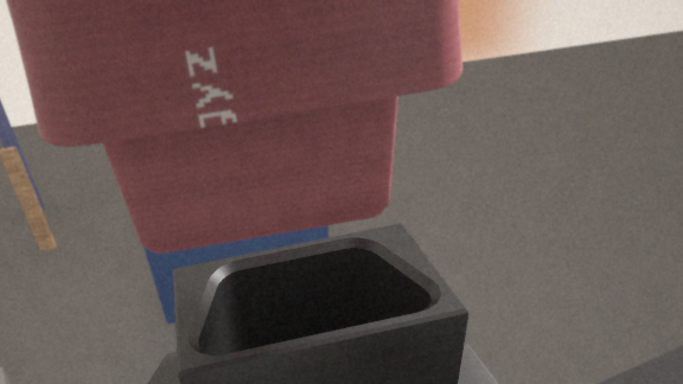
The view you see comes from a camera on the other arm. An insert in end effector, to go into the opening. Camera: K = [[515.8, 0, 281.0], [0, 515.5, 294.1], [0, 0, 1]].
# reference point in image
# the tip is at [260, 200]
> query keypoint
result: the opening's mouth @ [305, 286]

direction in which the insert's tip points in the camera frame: [0.09, 0.68, 0.73]
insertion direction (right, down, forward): [0.11, 0.77, 0.63]
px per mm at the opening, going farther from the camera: 5.0
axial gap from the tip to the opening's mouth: 12.8 mm
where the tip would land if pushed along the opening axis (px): [275, 293]

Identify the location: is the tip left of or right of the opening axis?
left

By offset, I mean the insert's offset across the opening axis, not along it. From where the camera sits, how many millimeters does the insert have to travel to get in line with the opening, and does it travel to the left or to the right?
3.9 mm, to the right

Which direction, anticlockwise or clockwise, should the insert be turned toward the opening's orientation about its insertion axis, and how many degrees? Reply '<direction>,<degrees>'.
anticlockwise,3

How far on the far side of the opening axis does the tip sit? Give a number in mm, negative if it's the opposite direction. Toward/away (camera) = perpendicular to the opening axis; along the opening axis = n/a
-0.5

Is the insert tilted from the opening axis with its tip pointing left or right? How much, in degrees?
1 deg left

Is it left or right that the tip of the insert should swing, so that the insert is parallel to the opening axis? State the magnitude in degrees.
1 deg right

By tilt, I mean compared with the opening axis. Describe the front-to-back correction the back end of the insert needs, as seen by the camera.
Leaning away from the camera
